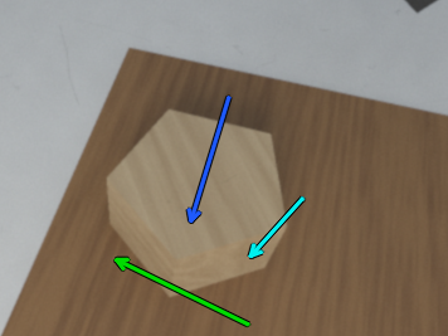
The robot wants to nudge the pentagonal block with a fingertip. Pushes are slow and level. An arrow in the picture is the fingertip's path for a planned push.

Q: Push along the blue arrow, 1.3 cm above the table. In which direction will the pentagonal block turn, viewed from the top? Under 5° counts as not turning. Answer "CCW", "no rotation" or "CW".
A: no rotation
